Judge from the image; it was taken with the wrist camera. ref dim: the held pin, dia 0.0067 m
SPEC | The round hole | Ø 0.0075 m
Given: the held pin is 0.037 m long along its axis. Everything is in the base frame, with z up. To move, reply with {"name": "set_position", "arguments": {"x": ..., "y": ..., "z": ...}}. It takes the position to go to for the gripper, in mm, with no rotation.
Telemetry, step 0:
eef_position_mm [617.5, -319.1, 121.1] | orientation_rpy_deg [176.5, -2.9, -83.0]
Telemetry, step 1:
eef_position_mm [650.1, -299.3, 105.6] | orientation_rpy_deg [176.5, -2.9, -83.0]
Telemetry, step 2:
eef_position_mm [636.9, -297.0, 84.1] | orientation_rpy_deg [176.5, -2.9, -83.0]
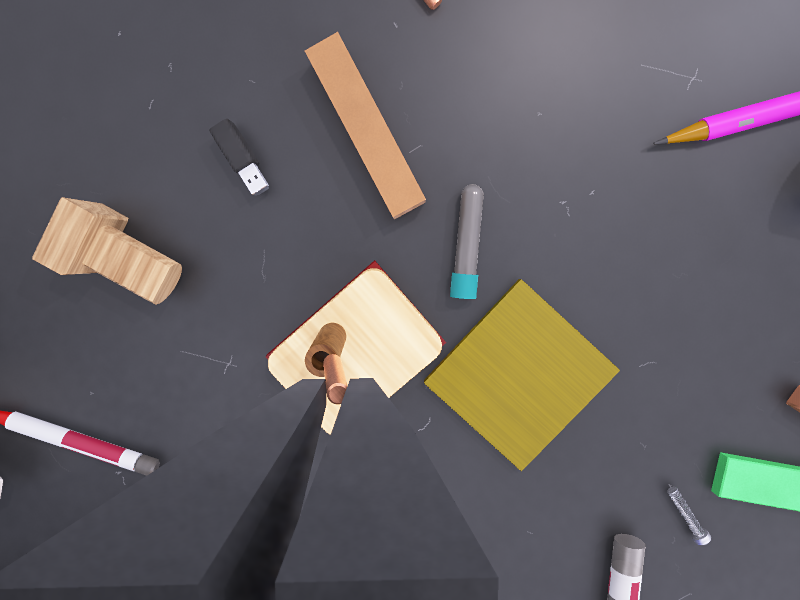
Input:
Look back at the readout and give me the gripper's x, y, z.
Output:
[636.9, -297.0, 84.1]

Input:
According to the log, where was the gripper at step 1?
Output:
[650.1, -299.3, 105.6]

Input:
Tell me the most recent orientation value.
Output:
[176.5, -2.9, -83.0]
